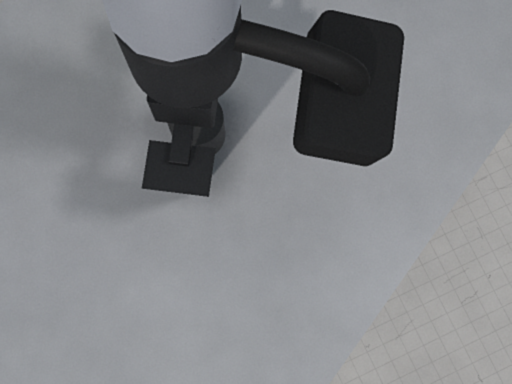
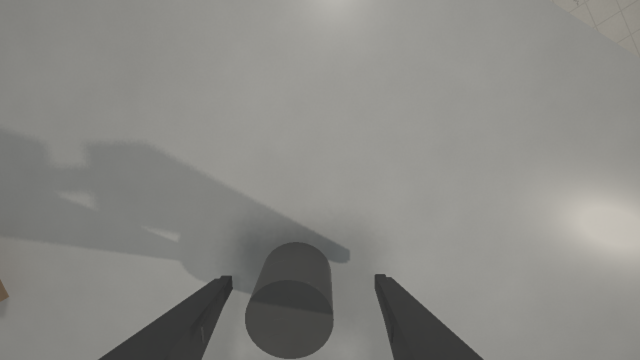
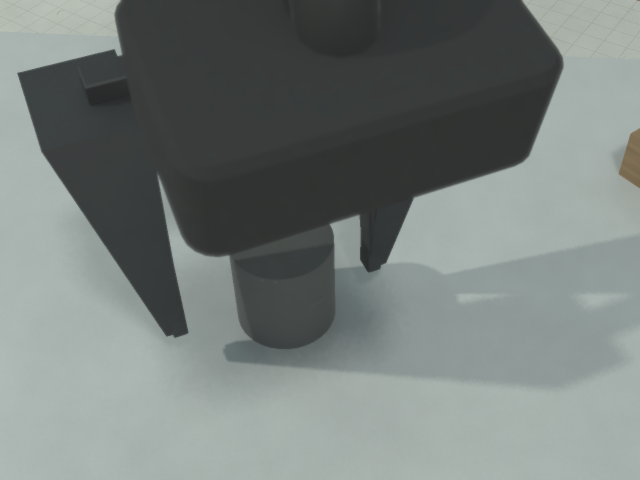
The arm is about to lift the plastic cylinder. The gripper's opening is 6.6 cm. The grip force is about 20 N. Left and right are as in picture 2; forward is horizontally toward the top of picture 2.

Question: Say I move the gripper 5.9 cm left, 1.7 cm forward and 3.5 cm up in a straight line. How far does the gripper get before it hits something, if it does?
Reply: About 2.7 cm
